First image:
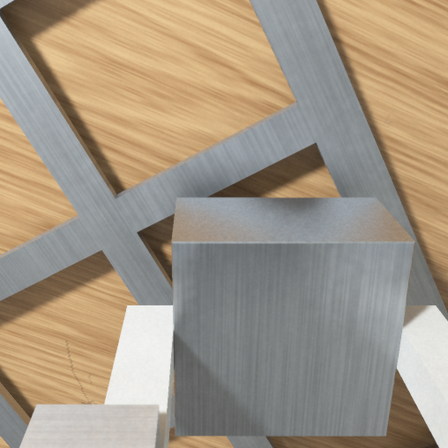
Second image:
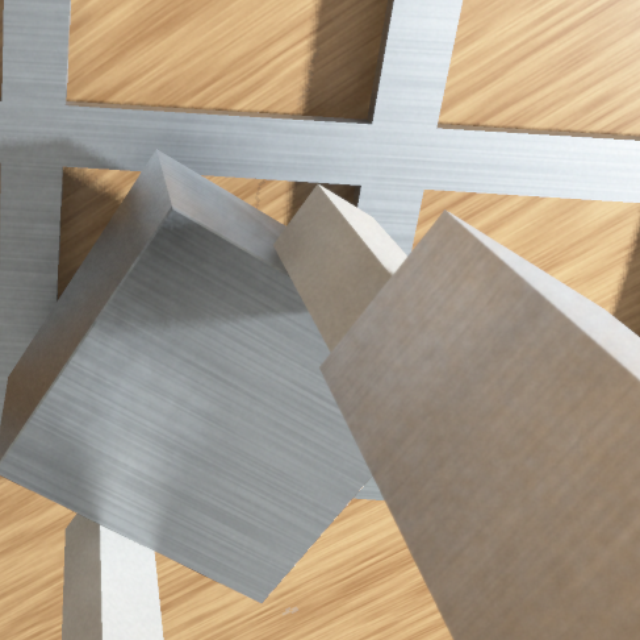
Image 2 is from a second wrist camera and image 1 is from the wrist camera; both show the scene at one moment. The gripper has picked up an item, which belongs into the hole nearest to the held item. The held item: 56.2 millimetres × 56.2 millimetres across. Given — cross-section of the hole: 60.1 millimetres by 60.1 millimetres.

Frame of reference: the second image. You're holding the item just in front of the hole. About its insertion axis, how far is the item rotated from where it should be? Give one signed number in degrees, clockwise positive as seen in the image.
+28.0°

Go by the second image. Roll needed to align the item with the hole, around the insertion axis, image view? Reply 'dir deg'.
ccw 28.0

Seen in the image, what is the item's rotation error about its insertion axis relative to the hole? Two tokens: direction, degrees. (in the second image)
clockwise 28.0

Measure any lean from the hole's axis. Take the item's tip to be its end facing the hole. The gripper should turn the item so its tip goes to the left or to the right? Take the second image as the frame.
So the tip goes to the right.

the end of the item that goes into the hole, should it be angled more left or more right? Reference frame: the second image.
right
